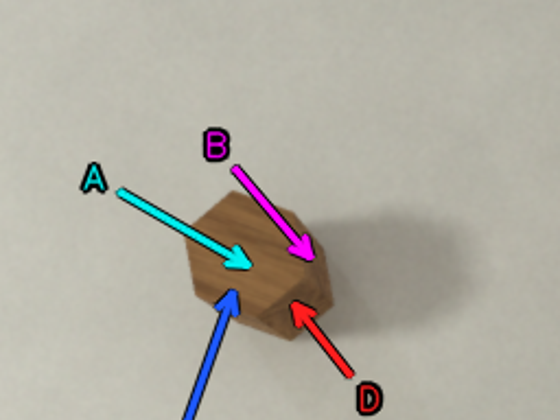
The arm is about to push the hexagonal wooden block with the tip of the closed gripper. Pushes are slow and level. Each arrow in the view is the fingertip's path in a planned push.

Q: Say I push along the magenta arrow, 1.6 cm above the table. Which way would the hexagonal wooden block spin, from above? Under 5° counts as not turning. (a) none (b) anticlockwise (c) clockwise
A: c
